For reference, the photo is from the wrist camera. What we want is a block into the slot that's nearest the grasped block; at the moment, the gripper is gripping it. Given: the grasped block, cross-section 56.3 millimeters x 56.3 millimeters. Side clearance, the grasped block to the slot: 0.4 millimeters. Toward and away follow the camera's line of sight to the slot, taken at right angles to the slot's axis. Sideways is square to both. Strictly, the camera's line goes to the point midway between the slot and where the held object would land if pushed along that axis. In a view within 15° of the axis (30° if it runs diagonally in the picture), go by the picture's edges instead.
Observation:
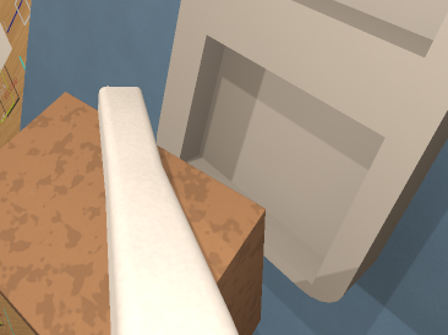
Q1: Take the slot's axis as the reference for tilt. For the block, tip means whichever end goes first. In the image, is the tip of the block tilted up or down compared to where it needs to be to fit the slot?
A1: up

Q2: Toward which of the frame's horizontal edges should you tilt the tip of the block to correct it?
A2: Toward the bottom edge

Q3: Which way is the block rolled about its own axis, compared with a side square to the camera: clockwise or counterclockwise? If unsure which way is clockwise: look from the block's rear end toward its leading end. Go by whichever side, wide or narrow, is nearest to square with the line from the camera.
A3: counterclockwise

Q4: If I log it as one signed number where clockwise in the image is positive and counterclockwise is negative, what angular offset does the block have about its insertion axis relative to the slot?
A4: -3°

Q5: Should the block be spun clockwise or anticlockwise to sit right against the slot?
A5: clockwise

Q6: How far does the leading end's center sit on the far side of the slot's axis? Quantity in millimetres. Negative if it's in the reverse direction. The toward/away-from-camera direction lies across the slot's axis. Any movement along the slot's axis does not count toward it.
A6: 1

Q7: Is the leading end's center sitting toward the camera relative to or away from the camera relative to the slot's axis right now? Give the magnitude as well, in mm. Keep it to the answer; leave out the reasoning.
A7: 1 mm away
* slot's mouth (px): (257, 154)
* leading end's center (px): (163, 206)
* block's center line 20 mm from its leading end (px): (113, 267)
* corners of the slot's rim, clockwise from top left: (206, 34), (385, 137), (311, 284), (177, 165)
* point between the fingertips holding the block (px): (111, 208)
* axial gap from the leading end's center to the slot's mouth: 38 mm
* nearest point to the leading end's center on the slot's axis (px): (166, 209)
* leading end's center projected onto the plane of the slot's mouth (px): (254, 152)
